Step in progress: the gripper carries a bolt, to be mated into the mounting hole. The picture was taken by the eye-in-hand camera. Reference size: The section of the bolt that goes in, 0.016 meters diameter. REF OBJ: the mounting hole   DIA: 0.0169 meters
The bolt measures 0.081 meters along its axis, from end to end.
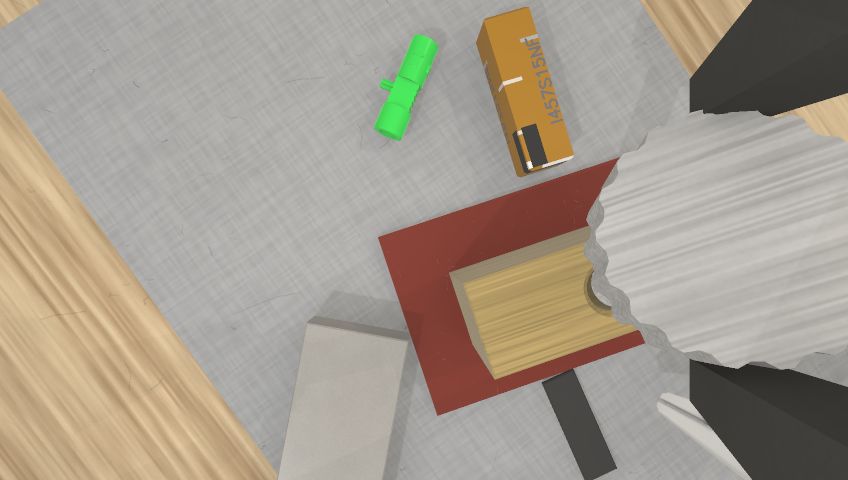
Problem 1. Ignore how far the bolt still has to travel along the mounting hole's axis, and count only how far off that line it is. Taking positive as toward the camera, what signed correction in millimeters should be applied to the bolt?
-5.0 mm
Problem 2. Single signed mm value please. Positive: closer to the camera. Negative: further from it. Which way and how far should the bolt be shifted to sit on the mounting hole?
-5.0
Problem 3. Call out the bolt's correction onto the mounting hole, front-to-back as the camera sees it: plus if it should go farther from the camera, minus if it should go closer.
+5.0 mm
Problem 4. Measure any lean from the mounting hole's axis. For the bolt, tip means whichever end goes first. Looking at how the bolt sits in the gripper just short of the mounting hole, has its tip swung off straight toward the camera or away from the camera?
Its tip has swung 17° away from the camera.
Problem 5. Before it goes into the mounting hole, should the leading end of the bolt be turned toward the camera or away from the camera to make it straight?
toward
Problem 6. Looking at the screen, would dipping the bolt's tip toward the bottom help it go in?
No
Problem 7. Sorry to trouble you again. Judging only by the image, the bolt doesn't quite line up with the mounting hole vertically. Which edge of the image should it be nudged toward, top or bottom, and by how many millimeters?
Bottom, 1.5 mm
